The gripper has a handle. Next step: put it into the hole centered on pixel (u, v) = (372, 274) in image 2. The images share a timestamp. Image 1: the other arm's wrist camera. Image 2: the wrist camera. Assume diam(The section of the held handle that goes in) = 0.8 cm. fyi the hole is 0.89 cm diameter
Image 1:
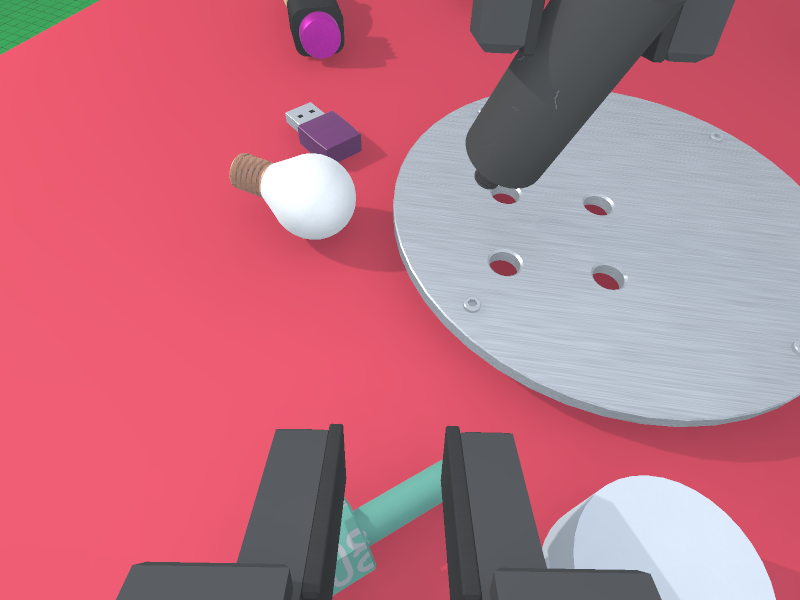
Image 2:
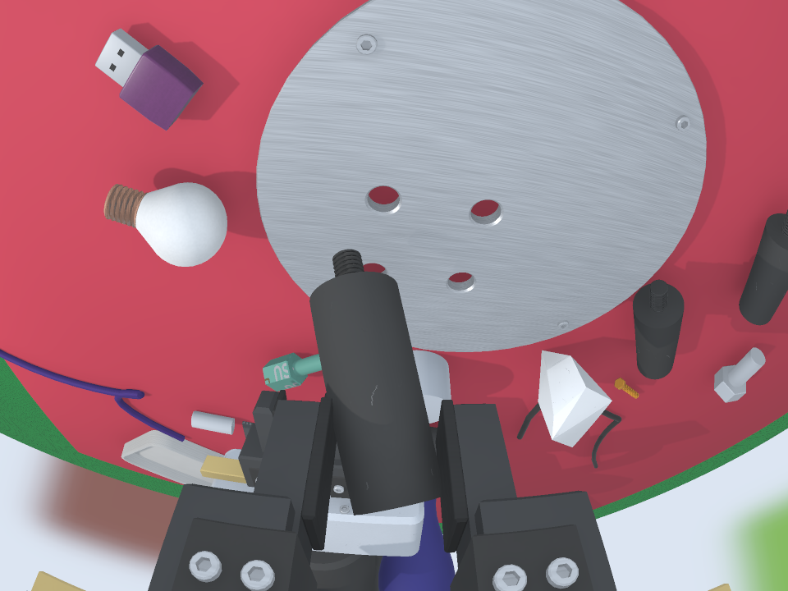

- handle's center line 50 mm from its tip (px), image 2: (385, 445)
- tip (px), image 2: (346, 257)

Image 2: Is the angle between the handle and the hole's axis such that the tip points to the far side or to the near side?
near side

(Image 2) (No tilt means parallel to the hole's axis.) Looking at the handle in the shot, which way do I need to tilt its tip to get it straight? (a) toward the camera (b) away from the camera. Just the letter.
b
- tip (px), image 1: (486, 178)
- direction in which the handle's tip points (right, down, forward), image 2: [-0.21, -0.86, 0.46]

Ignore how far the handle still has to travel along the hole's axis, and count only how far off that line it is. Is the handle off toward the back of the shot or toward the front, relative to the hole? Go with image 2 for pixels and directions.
Toward the front

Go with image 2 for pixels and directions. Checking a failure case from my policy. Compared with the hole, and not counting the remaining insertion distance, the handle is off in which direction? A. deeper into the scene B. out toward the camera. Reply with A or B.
B

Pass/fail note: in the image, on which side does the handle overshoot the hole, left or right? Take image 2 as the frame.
Left
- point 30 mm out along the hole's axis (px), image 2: (368, 352)
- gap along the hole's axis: 13.1 mm
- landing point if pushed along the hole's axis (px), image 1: (478, 211)

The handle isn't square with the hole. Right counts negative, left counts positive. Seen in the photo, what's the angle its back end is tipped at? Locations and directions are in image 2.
-14.4°

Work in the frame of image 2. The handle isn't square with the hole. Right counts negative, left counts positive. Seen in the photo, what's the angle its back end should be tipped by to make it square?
14.4°
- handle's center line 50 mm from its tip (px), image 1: (593, 30)
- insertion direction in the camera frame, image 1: [-0.04, 0.59, 0.81]
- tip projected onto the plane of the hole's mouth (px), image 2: (350, 225)
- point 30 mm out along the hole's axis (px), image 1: (532, 181)
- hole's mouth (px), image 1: (505, 262)
